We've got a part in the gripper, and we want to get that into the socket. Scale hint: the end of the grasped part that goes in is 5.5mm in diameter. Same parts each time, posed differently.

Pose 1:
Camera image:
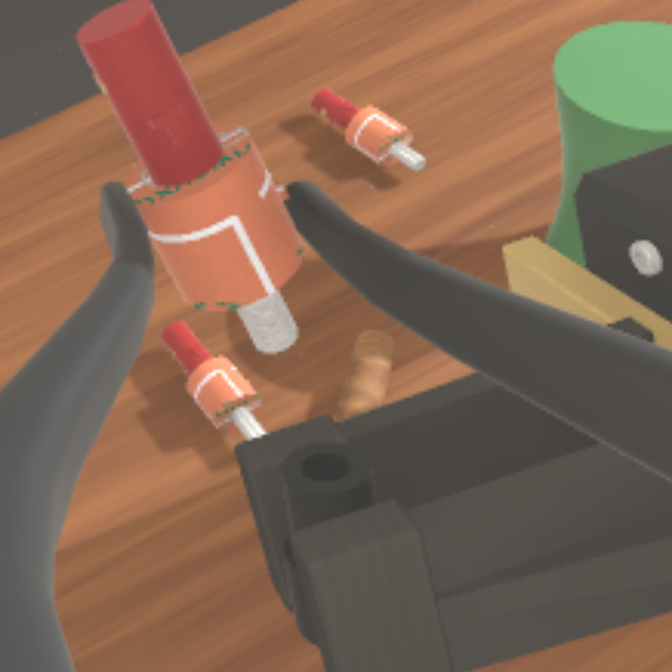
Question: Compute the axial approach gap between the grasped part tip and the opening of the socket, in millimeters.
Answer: 19.5 mm

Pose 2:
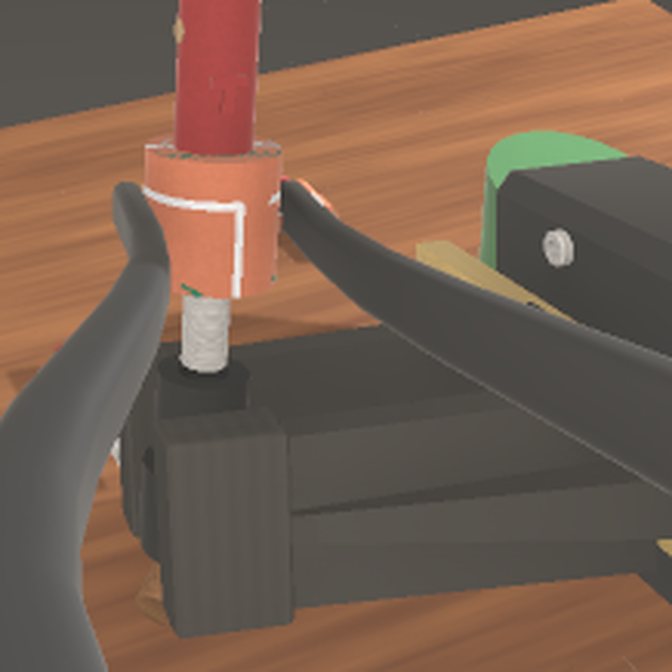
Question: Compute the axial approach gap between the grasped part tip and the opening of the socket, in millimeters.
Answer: 1.0 mm

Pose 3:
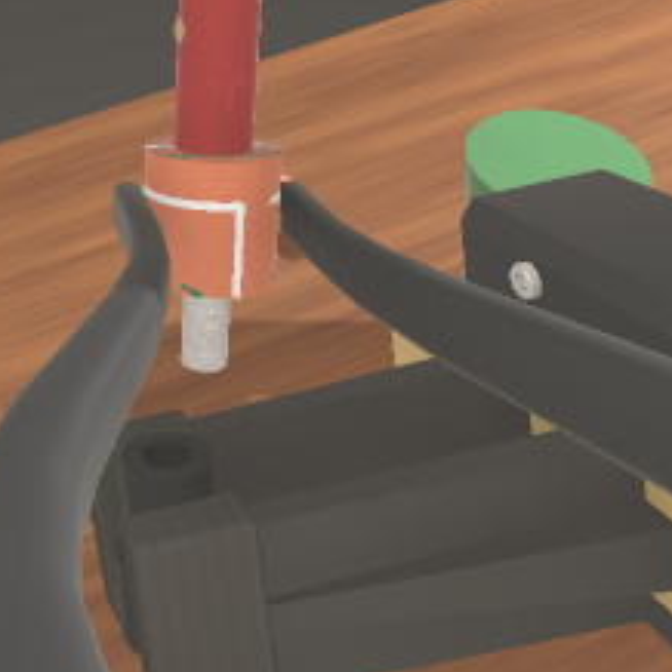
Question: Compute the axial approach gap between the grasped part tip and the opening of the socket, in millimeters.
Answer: 8.1 mm

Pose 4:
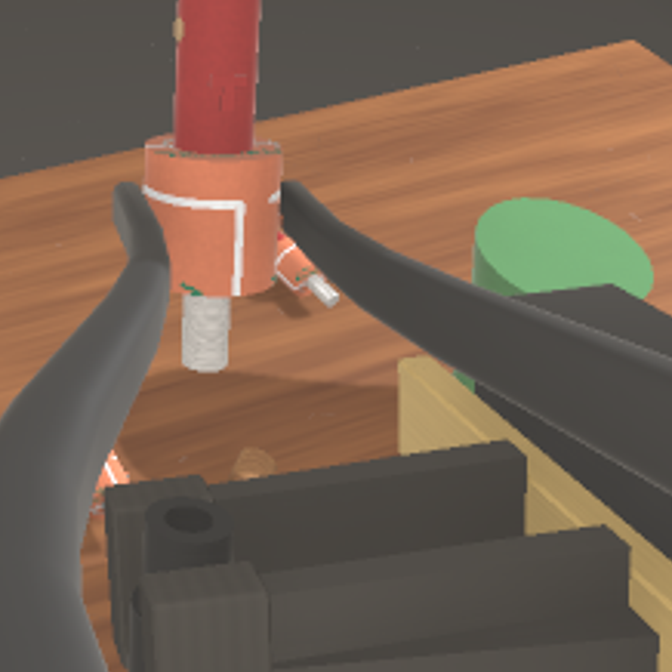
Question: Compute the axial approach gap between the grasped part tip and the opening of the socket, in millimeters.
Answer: 22.1 mm

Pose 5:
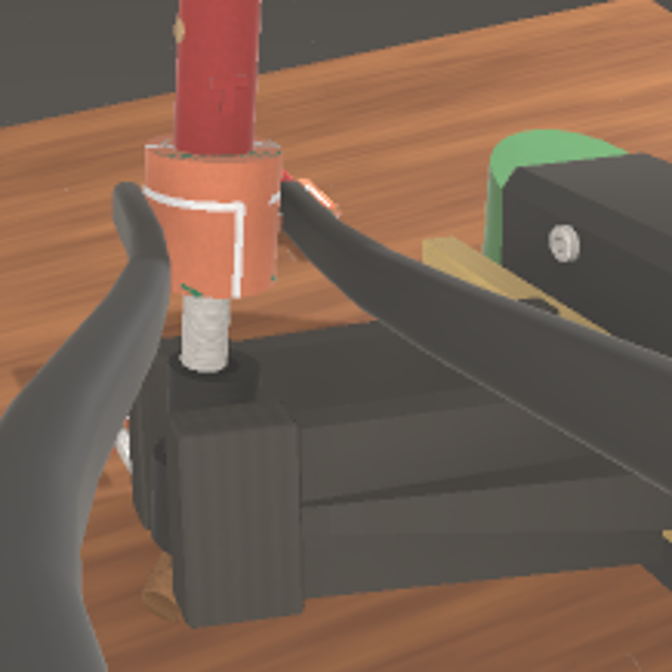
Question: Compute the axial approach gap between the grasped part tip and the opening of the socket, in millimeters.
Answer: 1.0 mm

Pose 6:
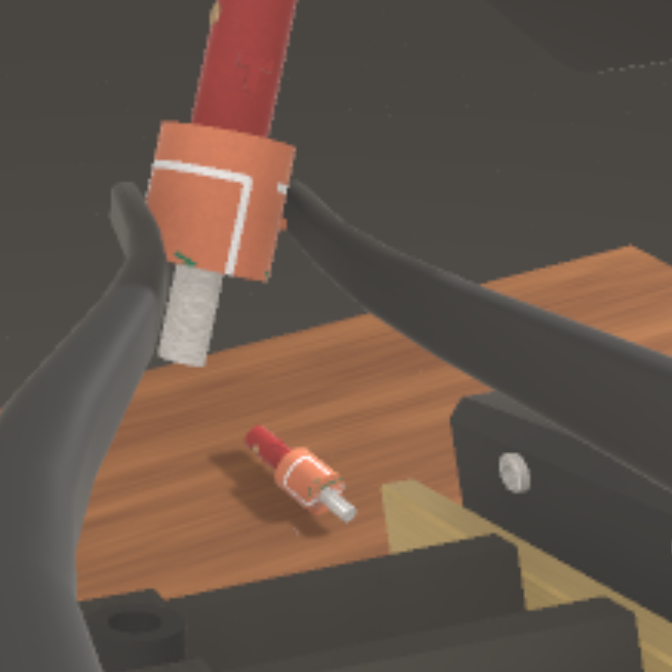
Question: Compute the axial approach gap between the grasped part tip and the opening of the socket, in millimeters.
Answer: 28.0 mm

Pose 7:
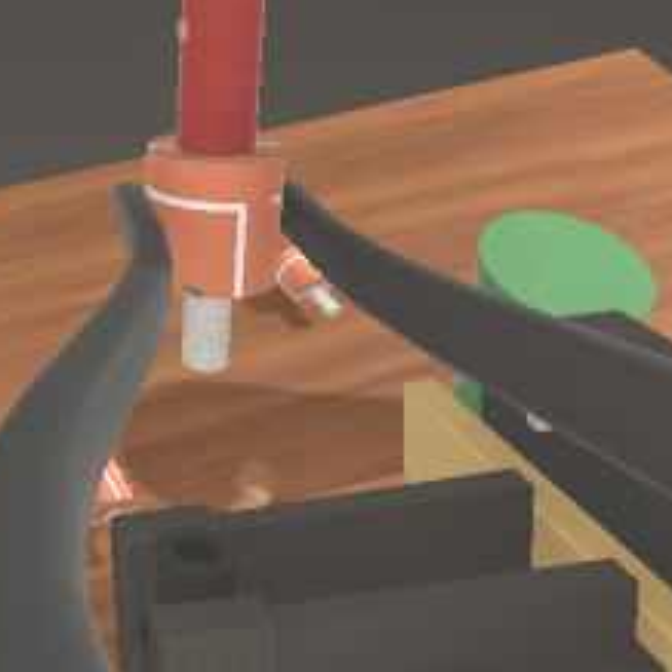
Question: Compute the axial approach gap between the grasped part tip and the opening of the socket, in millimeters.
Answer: 26.0 mm

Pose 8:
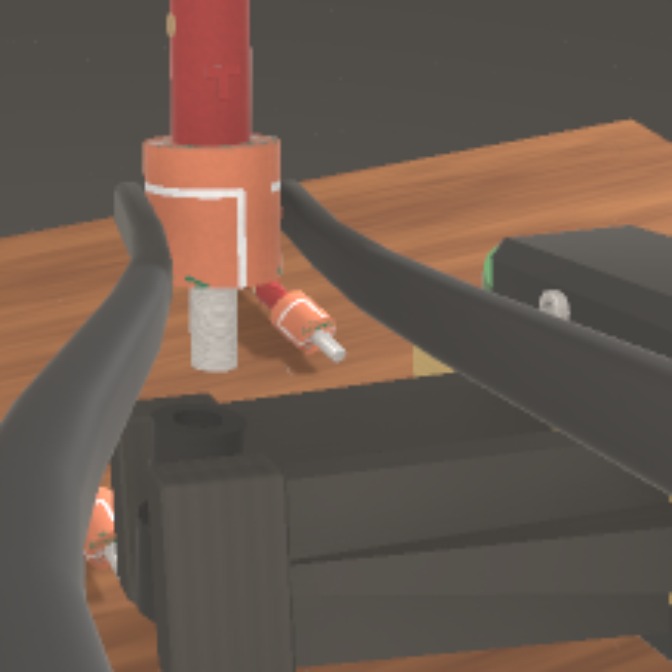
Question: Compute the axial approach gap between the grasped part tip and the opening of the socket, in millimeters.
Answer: 6.5 mm
